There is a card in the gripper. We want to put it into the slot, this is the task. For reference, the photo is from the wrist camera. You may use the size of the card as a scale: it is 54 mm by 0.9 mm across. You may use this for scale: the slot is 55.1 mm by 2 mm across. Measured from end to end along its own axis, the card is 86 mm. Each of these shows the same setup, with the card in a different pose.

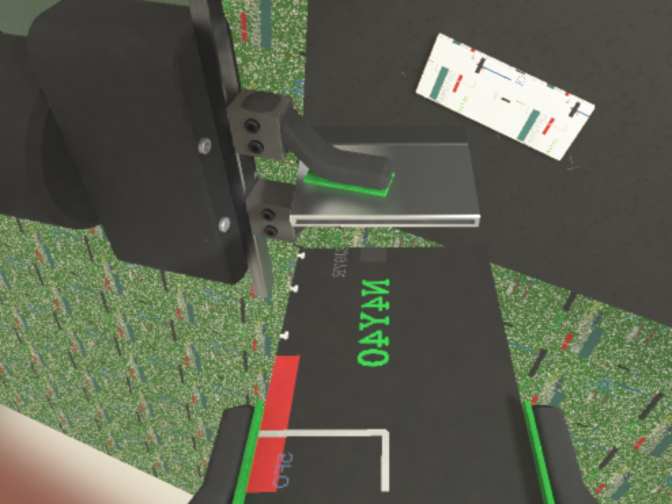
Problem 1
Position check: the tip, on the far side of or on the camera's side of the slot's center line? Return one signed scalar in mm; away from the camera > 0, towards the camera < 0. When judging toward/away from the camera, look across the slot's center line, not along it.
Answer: -1.3
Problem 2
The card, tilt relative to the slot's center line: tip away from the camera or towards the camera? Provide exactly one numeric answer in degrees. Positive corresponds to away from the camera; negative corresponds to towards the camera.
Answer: +10.2
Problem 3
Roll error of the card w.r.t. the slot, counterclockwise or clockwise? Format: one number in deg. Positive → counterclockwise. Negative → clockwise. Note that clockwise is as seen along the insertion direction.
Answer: +1.1
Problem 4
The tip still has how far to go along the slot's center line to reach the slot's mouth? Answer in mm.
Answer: 11.9 mm

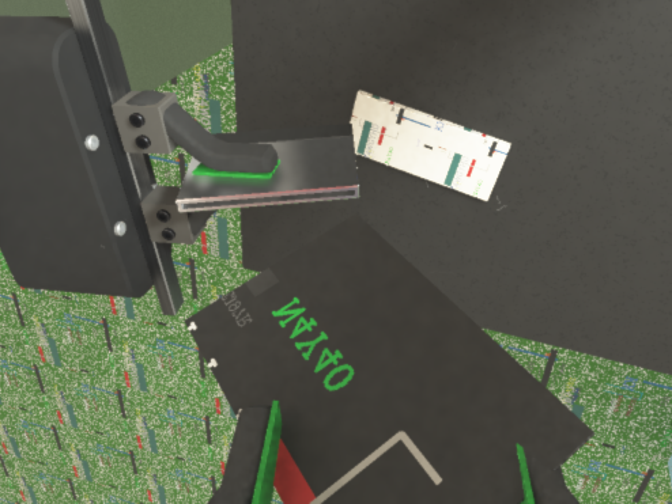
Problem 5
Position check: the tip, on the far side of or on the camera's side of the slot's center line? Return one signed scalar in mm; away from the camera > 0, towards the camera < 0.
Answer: -1.0
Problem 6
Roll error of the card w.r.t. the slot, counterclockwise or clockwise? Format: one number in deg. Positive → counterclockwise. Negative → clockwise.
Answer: +12.2
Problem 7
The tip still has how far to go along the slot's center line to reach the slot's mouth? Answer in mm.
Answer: 33.7 mm
